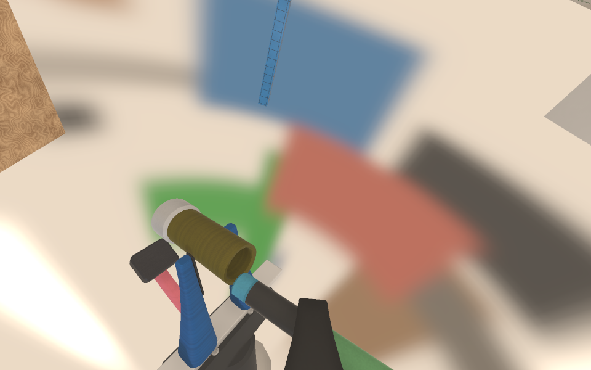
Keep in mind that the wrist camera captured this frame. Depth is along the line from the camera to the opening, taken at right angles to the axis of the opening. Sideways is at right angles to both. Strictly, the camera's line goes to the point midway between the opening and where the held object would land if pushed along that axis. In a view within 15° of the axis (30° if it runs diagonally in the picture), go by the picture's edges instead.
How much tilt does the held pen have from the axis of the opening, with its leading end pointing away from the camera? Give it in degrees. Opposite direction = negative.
-8
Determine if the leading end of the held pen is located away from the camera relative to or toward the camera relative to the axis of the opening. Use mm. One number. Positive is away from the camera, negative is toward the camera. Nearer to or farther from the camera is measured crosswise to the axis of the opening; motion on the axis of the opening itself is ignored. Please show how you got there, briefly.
Leading end at (238, 282), opening at (241, 264)
Gap along the axis ≈ 4.7 mm
Pushed straight in, it lands at (231, 276)
Its miss has a component of 1.0 px toward the camera
Scale that way ≈ 1.07 px/mm
Offset = 1.0 / 1.07 = 0.9 mm
So: -0.9
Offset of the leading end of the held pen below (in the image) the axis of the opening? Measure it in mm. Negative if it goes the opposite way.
7.0
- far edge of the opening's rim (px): (247, 269)
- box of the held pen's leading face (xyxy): [231, 273, 244, 291]
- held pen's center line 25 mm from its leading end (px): (283, 313)
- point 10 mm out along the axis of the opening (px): (256, 274)
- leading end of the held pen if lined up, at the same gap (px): (248, 269)
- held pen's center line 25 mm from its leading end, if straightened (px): (281, 314)
